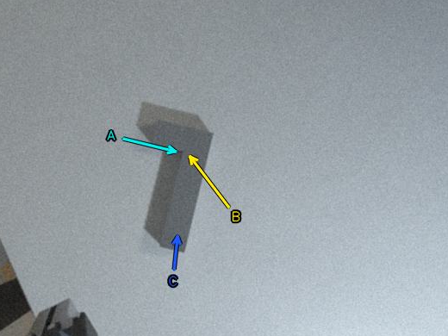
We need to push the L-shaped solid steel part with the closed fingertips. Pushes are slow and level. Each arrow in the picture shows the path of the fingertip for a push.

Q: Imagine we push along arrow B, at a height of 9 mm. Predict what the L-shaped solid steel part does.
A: It slides, and turns counterclockwise by about 15° (seen from above).
